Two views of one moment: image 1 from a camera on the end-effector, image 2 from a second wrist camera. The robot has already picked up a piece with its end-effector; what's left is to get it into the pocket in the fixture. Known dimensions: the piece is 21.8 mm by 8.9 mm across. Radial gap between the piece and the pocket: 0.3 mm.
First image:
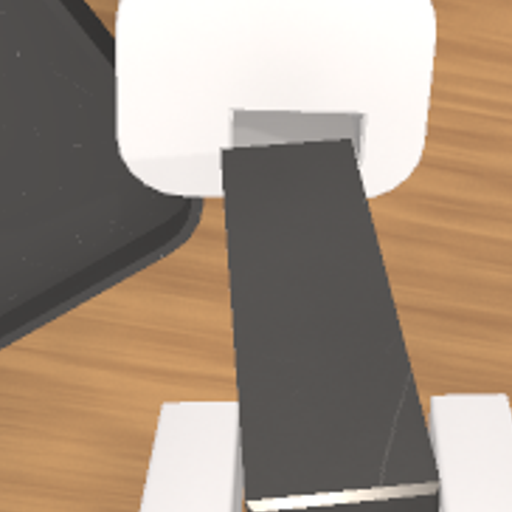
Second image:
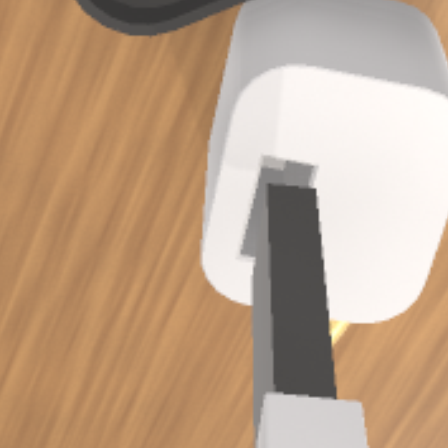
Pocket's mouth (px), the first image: (296, 138)
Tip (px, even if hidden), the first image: (286, 164)
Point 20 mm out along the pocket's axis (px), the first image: (301, 202)
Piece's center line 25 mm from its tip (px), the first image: (300, 249)
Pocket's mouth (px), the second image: (276, 213)
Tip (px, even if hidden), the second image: (282, 232)
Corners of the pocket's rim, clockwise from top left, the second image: (264, 158), (314, 167), (287, 265), (239, 256)
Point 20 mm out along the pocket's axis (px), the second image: (277, 274)
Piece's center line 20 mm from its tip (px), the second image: (286, 303)
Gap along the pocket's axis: 9.5 mm
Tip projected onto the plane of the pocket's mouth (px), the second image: (281, 204)
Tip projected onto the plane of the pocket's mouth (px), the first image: (284, 135)

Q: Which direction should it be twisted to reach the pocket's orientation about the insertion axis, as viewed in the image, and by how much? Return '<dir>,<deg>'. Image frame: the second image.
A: clockwise,4.8

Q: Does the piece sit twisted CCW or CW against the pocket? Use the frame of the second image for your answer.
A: It sits twisted 4.8° CCW.

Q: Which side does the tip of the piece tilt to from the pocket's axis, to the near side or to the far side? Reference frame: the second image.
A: Near side

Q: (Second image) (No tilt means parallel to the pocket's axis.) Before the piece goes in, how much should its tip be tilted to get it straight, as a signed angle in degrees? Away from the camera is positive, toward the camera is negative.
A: +3.3°

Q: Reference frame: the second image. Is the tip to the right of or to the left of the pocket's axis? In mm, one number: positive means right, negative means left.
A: 1.2

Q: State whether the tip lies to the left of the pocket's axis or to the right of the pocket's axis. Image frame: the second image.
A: Right

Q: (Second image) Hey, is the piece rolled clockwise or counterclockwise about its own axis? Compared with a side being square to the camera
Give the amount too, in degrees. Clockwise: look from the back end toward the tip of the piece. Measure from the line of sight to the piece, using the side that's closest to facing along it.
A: 10.4° clockwise

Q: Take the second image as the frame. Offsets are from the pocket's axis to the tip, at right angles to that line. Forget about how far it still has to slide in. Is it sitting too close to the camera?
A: Yes

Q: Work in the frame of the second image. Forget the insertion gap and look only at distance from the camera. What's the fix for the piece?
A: Move it away from the camera.

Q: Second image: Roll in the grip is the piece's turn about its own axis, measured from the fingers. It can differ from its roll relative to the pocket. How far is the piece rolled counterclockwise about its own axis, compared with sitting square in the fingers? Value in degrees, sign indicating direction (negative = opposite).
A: 0.1
